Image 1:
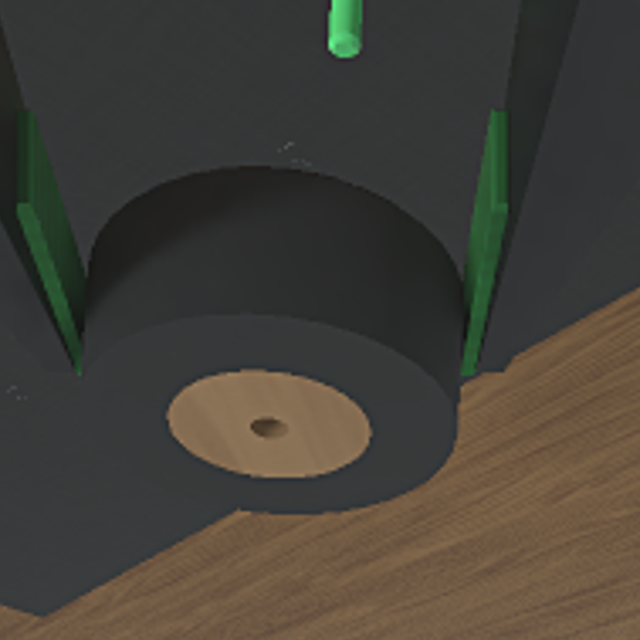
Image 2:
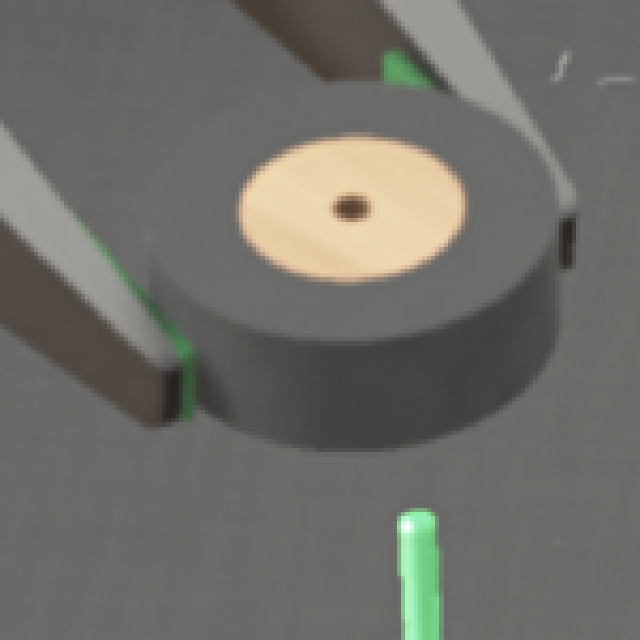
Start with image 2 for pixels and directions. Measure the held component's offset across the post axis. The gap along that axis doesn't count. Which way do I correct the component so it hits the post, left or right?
right

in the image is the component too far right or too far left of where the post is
too far left

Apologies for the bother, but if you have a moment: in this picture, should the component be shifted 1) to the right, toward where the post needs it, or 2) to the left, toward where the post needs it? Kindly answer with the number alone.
1

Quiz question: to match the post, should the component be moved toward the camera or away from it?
Away from it

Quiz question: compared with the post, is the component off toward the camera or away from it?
Toward it

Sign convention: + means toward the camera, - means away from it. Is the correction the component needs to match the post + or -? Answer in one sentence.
The correction is -.
